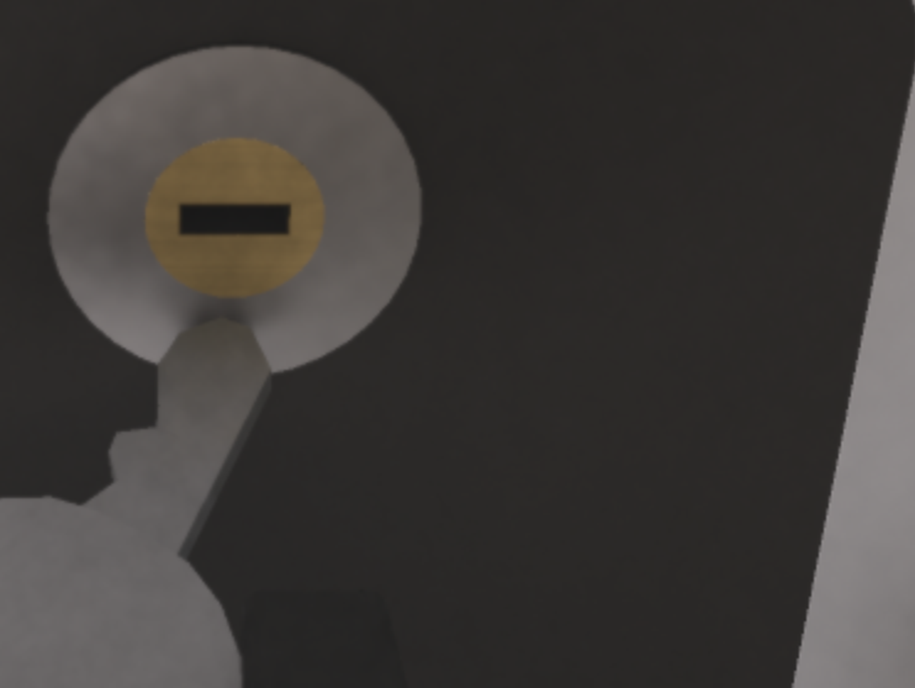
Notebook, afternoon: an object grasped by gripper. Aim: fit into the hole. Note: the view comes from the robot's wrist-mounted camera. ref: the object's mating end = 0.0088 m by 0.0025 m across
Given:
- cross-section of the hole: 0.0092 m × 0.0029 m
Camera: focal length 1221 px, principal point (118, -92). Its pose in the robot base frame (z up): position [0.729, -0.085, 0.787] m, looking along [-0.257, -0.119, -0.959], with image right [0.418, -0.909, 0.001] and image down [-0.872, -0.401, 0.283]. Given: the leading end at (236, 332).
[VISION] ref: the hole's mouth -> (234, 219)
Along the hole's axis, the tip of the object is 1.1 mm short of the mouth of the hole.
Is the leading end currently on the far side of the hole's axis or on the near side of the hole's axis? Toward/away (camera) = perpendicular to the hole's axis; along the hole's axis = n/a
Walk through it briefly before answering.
Leading end at (236, 332), hole at (234, 219)
Gap along the axis ≈ 1.1 mm
Pushed straight in, it lands at (235, 324)
Its miss has a component of 104.2 px to the far side
Scale that way ≈ 10.44 px/mm
Offset = 104.2 / 10.44 = 10.0 mm
Answer: far side
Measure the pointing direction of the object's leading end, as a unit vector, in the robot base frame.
[0.43, -0.33, -0.84]
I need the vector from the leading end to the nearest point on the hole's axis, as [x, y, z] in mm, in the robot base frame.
[9.0, 4.5, 0.0]
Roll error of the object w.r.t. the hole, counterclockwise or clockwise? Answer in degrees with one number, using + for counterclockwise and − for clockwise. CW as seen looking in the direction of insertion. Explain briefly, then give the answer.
Across its leading end, its midline runs from (221, 327) to (250, 338)
Matched to the hole, that would run from (221, 327) to (250, 338)
So it's rolled about 0°
Answer: 0
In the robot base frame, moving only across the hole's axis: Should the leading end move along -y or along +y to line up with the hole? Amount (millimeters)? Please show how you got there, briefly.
Move right ≈ 1.4 mm, along [0.56, -0.83, 0.00]
Move to the far side ≈ -10.0 mm, along [-0.83, -0.56, 0.00]
y: 1.4 × -0.83 + -10.0 × -0.56 = 4.4 mm
Answer: +y, 4.4 mm
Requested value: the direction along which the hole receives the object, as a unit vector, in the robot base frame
[0.00, 0.00, -1.00]
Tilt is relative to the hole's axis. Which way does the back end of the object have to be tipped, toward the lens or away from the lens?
Toward the lens
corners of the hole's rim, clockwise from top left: (179, 203), (290, 203), (289, 234), (178, 234)
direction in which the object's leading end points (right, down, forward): [0.48, -0.48, 0.74]
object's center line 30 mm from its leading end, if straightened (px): (282, 638)
